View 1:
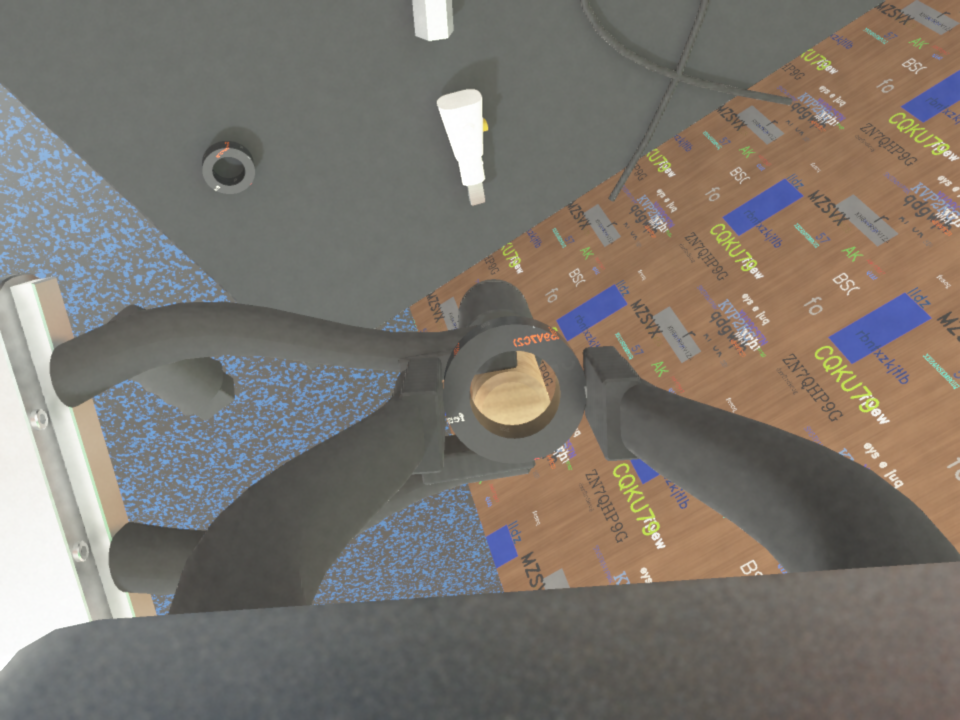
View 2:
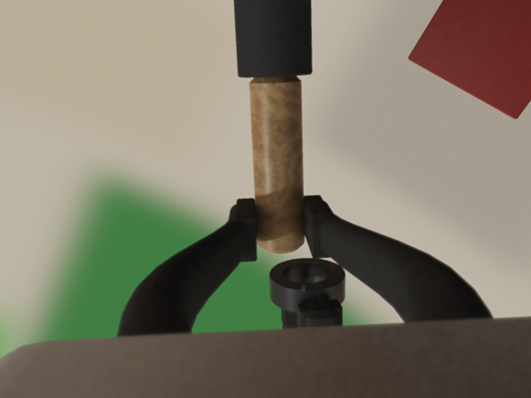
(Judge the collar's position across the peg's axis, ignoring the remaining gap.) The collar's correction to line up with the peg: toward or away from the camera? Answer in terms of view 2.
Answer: Toward
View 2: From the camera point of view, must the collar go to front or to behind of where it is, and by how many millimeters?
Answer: To front, 1.7 mm
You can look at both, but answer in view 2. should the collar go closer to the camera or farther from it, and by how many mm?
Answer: closer to the camera, 1.7 mm
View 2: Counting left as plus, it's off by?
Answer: -9.6 mm
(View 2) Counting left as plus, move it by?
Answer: 9.6 mm
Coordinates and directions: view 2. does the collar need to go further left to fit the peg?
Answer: yes
